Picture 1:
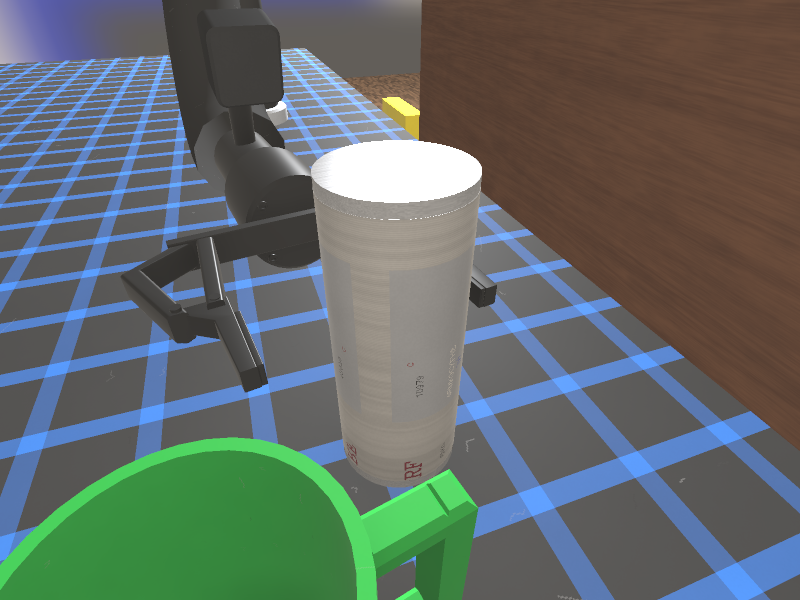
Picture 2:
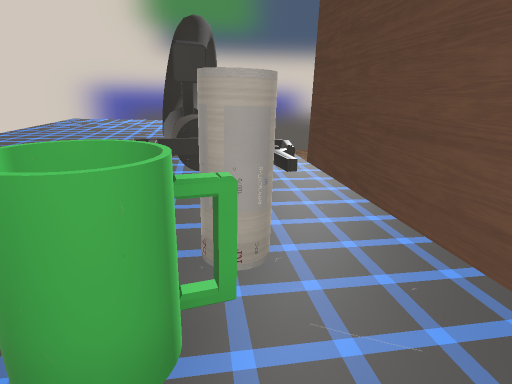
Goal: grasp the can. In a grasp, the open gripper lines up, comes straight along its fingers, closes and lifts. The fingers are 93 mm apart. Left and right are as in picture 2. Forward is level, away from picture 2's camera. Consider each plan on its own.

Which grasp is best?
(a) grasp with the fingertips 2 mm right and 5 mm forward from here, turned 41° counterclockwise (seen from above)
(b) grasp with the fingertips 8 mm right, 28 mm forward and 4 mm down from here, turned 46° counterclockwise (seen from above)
(a)

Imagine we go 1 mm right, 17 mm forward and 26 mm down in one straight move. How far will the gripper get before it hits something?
All the way

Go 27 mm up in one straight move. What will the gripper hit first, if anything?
Nothing

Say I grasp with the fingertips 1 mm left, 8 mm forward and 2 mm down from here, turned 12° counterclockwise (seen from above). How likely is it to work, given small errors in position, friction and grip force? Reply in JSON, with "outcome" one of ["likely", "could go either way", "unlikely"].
{"outcome": "could go either way"}
